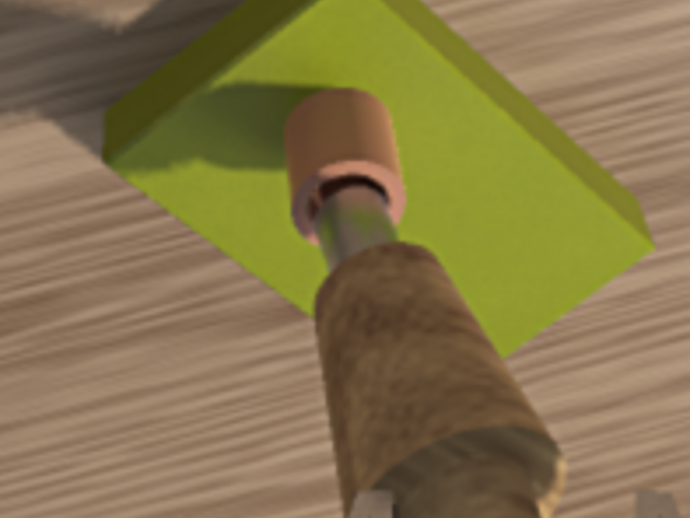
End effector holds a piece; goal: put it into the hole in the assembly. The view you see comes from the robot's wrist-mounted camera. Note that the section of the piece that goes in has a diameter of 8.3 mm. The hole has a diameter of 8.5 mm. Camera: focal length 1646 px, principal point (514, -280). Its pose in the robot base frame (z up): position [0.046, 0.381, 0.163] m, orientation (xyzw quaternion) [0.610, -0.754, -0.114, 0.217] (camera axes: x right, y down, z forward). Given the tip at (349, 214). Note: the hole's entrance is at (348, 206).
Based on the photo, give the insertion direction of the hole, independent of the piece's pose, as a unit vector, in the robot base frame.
[0.00, 0.00, -1.00]
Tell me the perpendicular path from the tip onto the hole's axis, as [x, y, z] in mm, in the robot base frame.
[0.0, -0.1, 0.0]
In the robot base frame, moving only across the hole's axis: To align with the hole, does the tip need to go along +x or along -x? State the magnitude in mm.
0 mm
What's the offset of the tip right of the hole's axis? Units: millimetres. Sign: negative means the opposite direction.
0
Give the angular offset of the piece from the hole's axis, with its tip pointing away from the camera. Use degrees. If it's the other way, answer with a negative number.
-3
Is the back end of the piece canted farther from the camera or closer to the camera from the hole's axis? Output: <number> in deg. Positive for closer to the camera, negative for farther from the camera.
-3
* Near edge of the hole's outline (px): (344, 176)
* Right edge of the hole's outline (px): (386, 199)
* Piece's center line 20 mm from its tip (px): (402, 355)
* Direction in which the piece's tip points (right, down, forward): [-0.35, -0.46, 0.82]
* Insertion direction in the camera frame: [-0.19, -0.44, 0.88]
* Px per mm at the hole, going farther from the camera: 6.9
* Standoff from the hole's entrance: 1 mm
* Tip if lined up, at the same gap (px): (349, 214)
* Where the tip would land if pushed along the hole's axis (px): (348, 206)
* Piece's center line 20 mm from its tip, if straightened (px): (369, 356)
